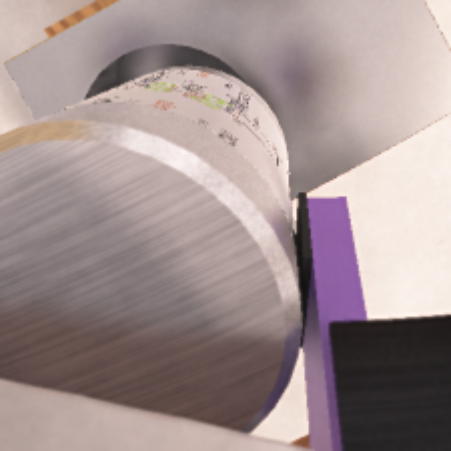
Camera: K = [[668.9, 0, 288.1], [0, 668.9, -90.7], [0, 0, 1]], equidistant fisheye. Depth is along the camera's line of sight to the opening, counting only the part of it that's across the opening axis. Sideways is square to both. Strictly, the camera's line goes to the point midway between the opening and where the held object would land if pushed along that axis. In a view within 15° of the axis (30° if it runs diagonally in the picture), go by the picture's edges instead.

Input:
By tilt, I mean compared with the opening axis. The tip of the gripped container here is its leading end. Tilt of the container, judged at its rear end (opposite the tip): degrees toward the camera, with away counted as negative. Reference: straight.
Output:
5.8°
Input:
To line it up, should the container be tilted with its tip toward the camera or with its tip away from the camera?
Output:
Tilt it 5.8° with its tip toward the camera.
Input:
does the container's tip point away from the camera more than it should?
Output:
yes
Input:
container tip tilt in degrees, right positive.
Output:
3.5
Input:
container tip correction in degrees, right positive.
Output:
-3.5
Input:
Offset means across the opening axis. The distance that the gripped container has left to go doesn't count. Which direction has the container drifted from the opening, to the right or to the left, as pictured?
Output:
It has drifted to the right.
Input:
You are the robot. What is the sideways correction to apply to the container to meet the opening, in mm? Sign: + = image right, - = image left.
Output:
-7.3 mm
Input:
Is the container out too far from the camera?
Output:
Yes
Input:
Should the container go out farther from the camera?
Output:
No
